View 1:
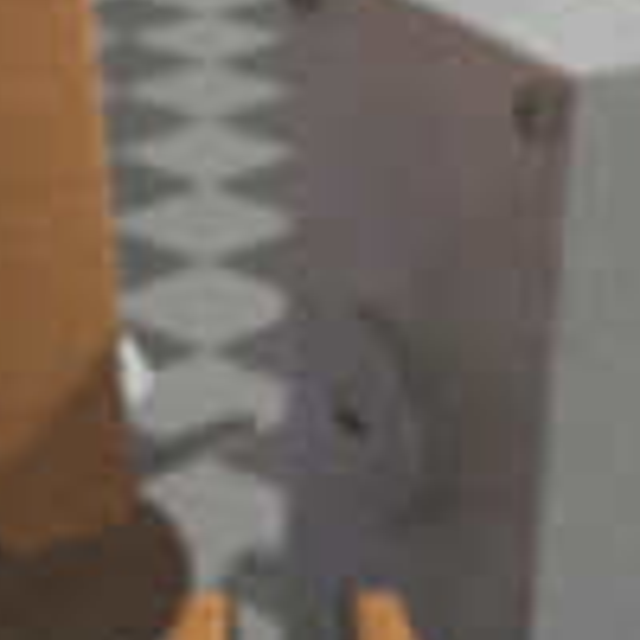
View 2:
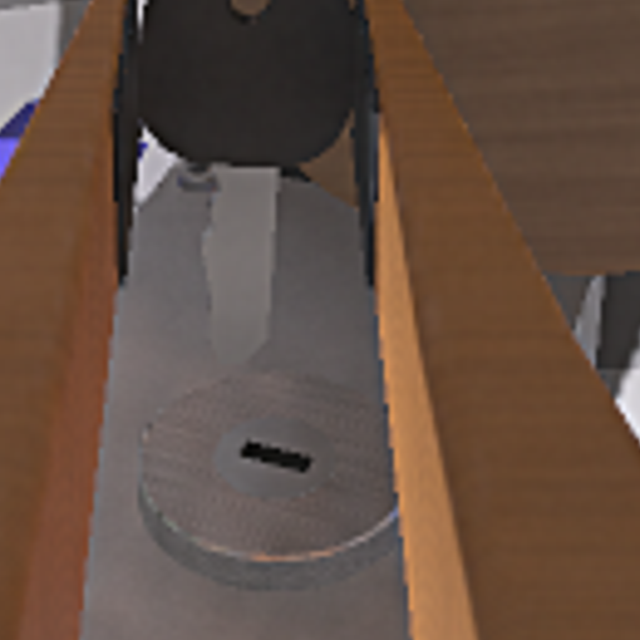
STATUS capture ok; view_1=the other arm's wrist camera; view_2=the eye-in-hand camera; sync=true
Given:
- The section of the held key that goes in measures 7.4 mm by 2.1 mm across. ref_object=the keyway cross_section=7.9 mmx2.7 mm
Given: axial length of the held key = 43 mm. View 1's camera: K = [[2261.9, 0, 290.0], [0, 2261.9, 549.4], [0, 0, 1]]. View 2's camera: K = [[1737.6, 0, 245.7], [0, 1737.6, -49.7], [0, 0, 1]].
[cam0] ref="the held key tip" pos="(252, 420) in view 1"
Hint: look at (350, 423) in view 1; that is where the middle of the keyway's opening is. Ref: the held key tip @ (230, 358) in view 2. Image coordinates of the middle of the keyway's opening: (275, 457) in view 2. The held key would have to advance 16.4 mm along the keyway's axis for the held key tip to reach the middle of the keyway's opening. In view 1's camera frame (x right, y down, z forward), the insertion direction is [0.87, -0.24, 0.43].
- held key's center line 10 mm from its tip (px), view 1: (182, 447)
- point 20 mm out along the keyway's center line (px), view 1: (216, 456)
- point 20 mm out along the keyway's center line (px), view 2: (277, 305)
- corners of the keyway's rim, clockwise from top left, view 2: (245, 441), (313, 458), (306, 473), (237, 456)
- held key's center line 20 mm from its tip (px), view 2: (240, 180)
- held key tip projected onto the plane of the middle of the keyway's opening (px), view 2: (231, 483)
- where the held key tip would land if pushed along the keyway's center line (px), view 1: (363, 393)

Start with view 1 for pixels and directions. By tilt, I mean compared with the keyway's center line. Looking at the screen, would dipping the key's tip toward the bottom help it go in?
Yes

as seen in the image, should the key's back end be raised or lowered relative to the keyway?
it should be raised.

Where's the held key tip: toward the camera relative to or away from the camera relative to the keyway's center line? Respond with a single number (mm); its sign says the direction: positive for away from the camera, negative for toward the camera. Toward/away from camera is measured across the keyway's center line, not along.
-5

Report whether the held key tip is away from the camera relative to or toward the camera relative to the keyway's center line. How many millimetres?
5 mm toward

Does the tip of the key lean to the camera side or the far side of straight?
It leans to the camera side, by 4°.

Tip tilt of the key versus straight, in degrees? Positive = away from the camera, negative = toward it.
-4°

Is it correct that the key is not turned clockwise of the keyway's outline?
Yes
